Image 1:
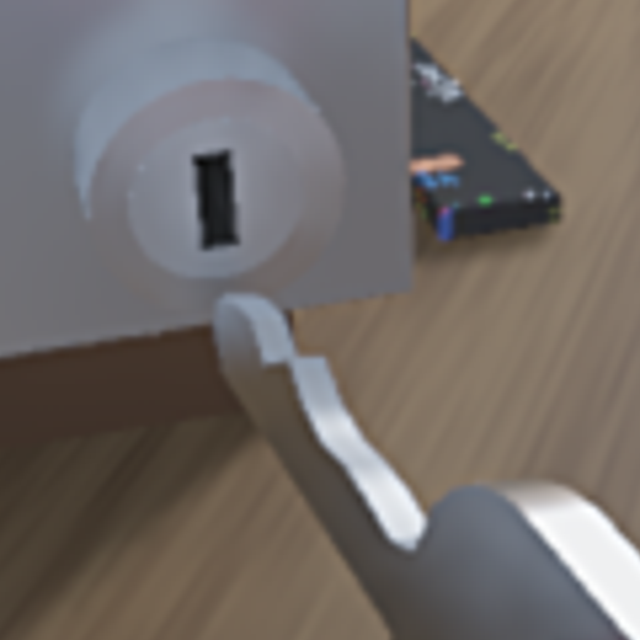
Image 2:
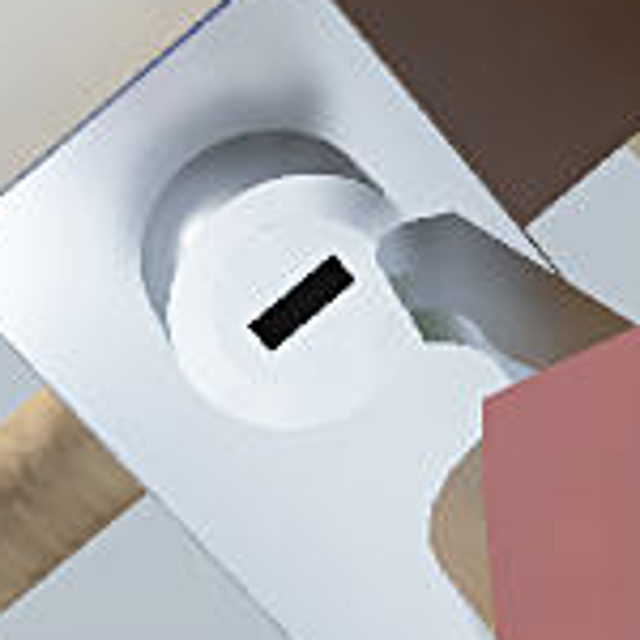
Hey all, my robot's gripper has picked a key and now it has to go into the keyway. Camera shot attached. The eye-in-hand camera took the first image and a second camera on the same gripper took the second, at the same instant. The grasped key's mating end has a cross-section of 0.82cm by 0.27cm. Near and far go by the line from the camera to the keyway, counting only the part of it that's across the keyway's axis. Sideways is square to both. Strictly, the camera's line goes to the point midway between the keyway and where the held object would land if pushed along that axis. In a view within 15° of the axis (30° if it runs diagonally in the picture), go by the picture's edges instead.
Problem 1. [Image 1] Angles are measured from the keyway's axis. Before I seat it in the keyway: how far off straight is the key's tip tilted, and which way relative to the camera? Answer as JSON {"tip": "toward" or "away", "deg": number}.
{"tip": "toward", "deg": 7}
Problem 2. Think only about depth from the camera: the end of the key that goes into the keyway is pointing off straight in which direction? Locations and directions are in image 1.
Toward the camera
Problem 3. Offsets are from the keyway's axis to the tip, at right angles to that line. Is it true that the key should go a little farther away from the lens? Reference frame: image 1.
No
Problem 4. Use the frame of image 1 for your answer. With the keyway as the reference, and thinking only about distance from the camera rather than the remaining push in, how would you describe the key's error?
Further from the camera than the target
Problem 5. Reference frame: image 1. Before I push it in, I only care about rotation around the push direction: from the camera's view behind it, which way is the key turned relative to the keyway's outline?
Clockwise
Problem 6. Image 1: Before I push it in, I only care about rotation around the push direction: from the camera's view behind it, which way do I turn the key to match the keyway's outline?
Counterclockwise
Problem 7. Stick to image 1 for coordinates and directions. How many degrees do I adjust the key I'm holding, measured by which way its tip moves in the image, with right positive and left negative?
7°
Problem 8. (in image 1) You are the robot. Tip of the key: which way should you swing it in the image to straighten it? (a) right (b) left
a
